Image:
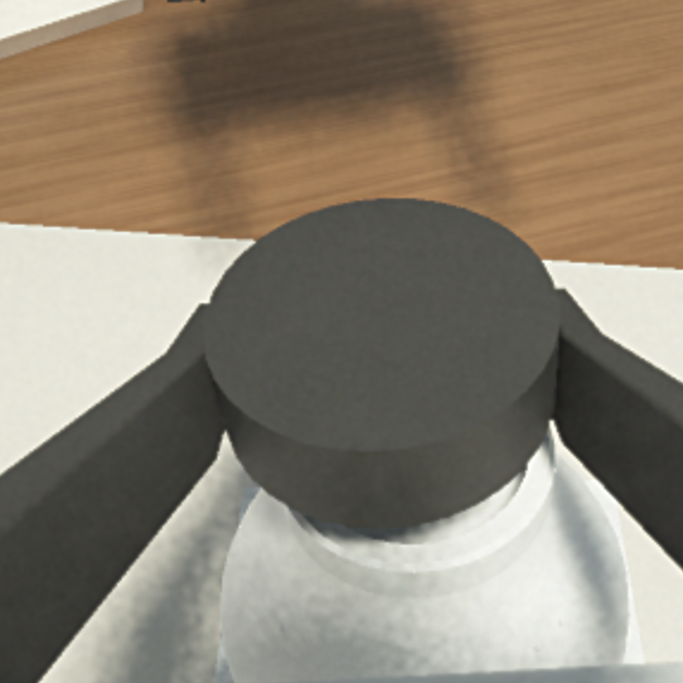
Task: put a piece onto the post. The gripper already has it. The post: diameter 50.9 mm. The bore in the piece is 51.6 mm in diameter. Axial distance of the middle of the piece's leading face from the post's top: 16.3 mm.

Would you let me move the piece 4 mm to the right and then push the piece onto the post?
Yes. It's already straight, so go ahead.
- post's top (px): x=415, y=444
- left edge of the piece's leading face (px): x=224, y=401
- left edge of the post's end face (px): x=281, y=454
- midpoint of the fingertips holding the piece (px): x=385, y=347
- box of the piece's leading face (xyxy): [224, 276, 554, 528]
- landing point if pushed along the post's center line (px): x=393, y=446
